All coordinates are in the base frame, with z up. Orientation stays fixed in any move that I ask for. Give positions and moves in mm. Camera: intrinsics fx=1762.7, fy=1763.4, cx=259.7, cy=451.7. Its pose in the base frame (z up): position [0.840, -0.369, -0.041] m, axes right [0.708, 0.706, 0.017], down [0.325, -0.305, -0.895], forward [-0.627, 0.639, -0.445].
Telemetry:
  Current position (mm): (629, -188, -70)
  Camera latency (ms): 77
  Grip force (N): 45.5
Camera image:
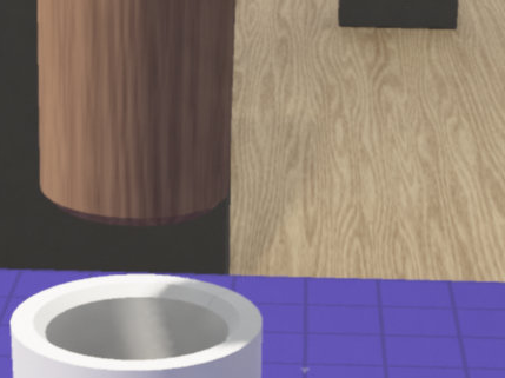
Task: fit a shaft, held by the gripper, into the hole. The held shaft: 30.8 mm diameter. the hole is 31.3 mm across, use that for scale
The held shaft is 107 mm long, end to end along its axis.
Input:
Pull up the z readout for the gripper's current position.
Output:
-70 mm
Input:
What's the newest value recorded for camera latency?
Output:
77 ms
